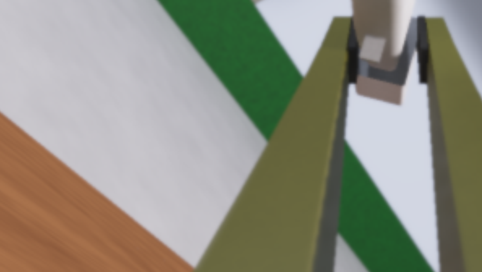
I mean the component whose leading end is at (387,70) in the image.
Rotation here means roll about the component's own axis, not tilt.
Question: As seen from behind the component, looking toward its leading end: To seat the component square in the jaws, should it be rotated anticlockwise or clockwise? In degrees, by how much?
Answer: 14.4° anticlockwise
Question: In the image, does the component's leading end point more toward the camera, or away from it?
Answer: away
